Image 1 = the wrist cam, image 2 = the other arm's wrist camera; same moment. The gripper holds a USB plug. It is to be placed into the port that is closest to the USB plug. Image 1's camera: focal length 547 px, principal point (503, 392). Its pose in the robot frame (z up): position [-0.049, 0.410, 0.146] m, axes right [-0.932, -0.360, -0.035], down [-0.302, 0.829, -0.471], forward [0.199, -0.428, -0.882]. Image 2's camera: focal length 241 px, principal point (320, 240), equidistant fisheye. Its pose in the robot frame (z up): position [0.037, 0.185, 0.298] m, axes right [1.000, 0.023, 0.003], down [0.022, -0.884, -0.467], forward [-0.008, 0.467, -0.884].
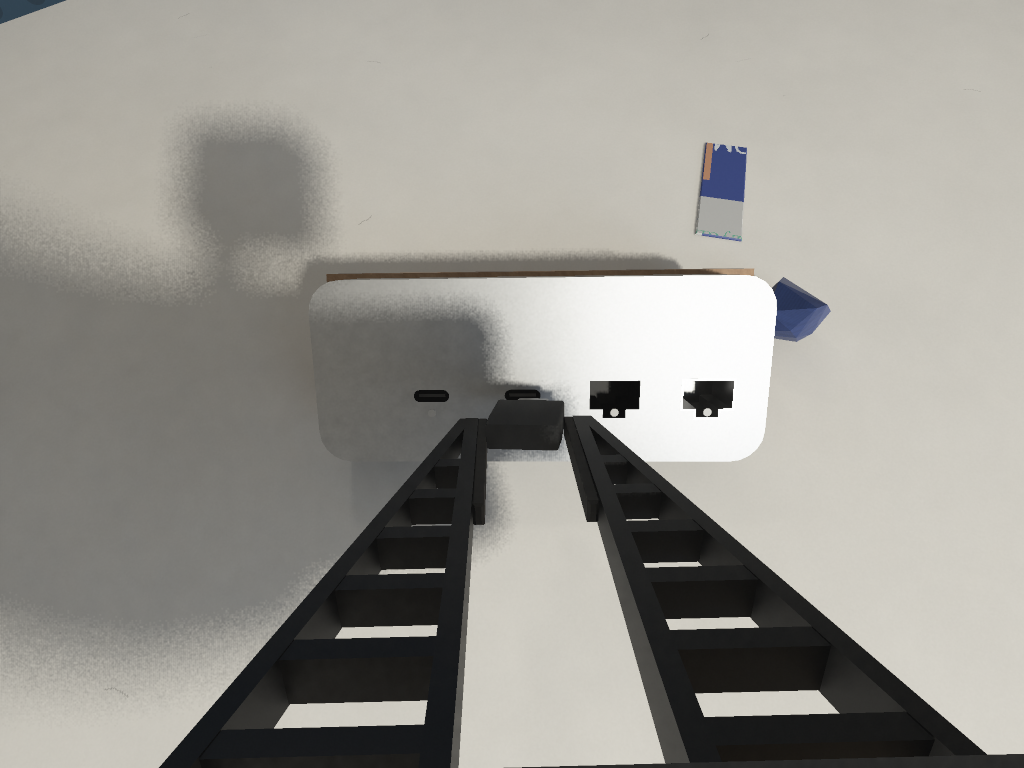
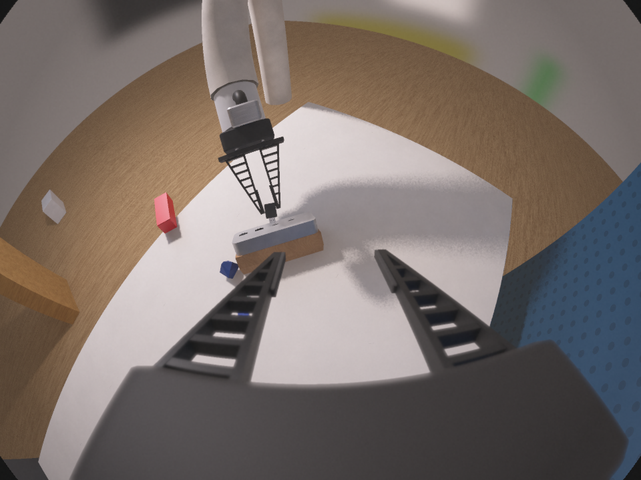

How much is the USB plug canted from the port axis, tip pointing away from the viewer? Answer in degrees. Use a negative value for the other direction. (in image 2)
-1

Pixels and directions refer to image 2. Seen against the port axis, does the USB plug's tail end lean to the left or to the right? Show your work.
Tip at (272, 222)
20 mm back along its center line: (270, 208)
If it were straight, that would be at (268, 208)
The difference has a component of 1.6 px to the right
At about 0.75 px/mm, that's 1.6 / 0.75 = 2.1 mm
Its tail end leans asin(2.1 / 20) = 6° that way, so its tip points to the left
So: right

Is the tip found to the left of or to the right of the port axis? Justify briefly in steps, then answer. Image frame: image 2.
Tip at (272, 222), port at (275, 224)
Gap along the axis ≈ 3.8 mm
Pushed straight in, it lands at (273, 225)
Its miss has a component of 2.0 px to the left
Scale that way ≈ 0.74 px/mm
Offset = 2.0 / 0.74 = 2.7 mm
So: left

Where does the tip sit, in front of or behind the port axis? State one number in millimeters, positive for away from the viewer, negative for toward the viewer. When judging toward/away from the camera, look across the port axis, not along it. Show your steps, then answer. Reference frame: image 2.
Image 2: tip at (272, 222), port at (275, 224)
Image 1: tip at (533, 402), port at (522, 395)
Let g be the gap along the axis, d the offset away from image 2's camera, and s the offset to the right in image 2
s ≈ -2.6 mm
In image 2 it looks 3.9 mm out along the axis: 0.96 g + 0.27 d = 3.9
In image 1 it looks 1.7 mm out along the axis: 0.23 g + 0.97 d + 0.02 s = 1.7
Solving: g = 3.8 mm, d = 0.9 mm
So: +0.9
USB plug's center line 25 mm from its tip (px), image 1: (522, 435)
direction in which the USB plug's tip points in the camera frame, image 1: [0.14, -0.24, 0.96]
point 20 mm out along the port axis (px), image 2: (271, 210)
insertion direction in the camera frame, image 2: [0.21, 0.90, 0.38]
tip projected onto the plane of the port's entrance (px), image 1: (533, 399)

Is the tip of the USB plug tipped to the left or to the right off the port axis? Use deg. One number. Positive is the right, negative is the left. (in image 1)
+6
